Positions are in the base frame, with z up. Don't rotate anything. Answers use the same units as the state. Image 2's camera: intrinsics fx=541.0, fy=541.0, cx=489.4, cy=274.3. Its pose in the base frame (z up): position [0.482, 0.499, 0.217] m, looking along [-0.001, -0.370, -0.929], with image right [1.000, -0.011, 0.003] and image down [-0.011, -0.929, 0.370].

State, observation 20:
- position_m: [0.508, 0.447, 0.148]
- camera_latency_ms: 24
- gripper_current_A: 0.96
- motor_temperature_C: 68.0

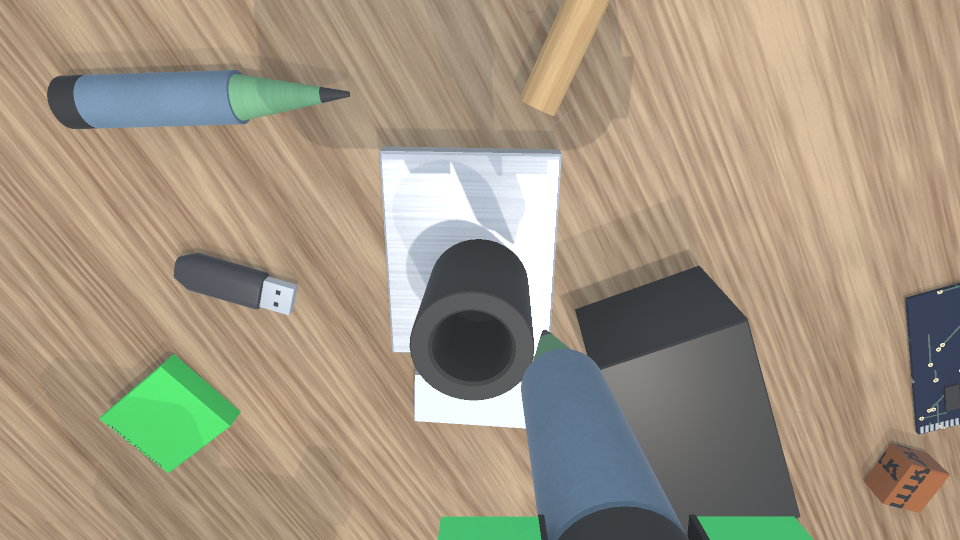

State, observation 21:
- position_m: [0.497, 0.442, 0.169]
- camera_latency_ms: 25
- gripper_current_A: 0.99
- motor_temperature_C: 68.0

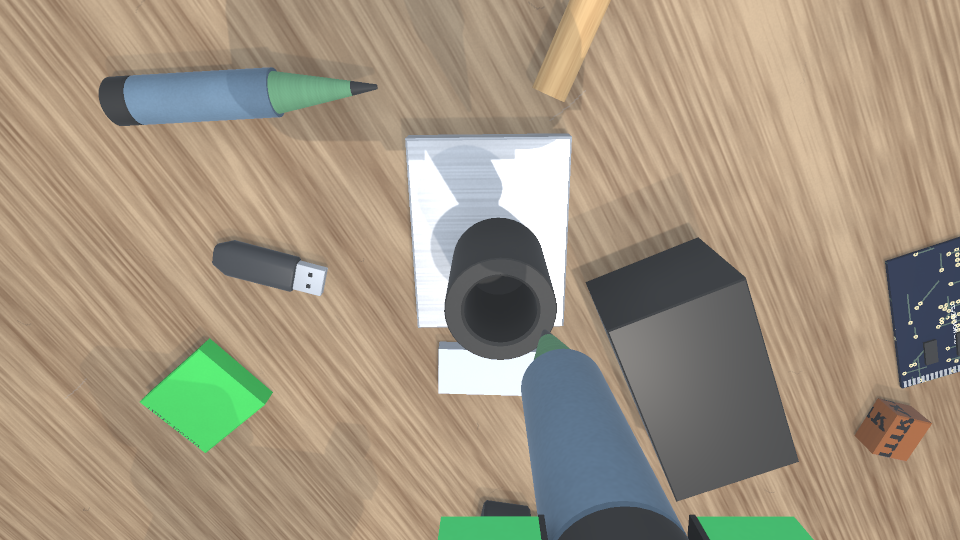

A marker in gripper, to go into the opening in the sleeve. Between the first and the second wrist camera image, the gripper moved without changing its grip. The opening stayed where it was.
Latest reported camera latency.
25 ms
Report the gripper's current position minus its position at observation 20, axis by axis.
[-0.011, -0.005, 0.021]
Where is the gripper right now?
[0.497, 0.442, 0.169]
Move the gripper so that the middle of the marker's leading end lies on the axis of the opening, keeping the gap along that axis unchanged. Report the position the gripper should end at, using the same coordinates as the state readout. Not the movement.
[0.485, 0.436, 0.169]
